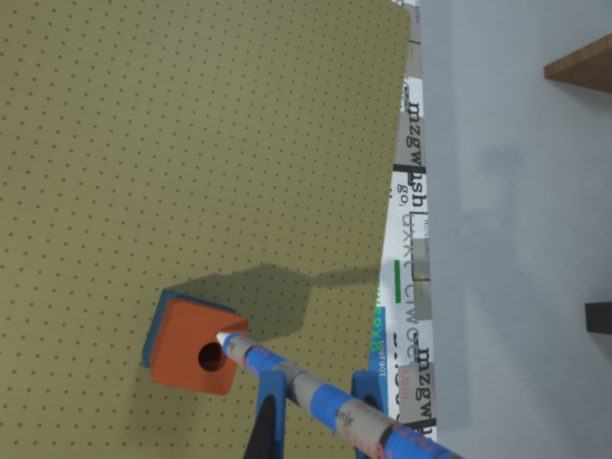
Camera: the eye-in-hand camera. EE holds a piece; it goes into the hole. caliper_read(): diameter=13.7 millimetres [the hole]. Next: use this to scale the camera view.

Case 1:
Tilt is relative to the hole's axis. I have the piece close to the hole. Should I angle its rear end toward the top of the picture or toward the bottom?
Top
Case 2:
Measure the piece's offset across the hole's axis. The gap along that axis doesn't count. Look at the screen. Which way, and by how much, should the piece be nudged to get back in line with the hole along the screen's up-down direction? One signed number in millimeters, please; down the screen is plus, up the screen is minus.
+12 mm
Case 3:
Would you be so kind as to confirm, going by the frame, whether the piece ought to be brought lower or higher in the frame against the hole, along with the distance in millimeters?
Lower, 12 mm
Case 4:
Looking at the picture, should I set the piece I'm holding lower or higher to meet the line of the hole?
lower
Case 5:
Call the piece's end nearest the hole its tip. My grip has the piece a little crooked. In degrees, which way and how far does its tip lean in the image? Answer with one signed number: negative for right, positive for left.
10.7°
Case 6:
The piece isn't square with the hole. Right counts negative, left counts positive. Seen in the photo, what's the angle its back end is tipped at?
-10.7°
